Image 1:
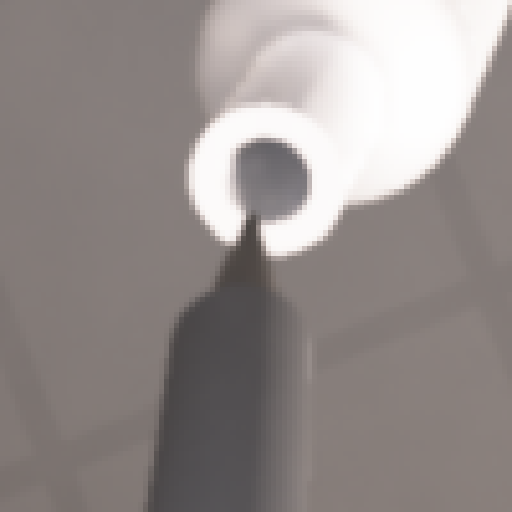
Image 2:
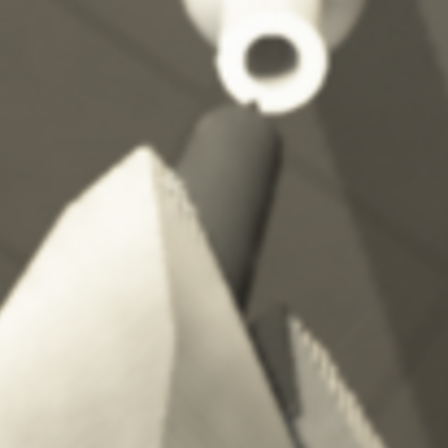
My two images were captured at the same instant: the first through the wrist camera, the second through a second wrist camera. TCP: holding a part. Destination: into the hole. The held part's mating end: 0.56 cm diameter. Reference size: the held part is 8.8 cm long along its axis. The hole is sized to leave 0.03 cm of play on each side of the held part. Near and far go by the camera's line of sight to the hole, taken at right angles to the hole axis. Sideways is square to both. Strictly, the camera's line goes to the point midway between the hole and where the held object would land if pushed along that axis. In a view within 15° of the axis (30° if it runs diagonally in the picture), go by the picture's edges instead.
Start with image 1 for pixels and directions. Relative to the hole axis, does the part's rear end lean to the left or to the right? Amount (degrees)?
Right, 10 deg
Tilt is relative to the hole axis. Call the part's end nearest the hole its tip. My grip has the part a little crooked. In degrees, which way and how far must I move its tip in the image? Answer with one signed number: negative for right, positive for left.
-10°
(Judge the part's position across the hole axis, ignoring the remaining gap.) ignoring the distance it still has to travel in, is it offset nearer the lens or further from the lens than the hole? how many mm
nearer the lens, 1.6 mm
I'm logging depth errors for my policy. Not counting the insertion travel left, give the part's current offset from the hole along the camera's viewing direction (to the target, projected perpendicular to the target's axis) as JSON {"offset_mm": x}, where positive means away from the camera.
{"offset_mm": -1.6}
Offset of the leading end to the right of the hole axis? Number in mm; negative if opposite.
0.4
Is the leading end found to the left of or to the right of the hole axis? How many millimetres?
Right, 0.4 mm
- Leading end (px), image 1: [251, 221]
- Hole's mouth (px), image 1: [267, 180]
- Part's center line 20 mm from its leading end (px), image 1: [239, 361]
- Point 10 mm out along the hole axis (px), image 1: [237, 231]
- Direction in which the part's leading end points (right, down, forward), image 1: [-0.08, -0.24, 0.97]
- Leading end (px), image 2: [254, 102]
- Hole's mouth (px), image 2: [272, 61]
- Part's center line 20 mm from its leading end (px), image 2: [235, 155]
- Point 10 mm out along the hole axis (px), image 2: [271, 99]
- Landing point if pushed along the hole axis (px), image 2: [256, 59]
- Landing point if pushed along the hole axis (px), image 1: [284, 164]
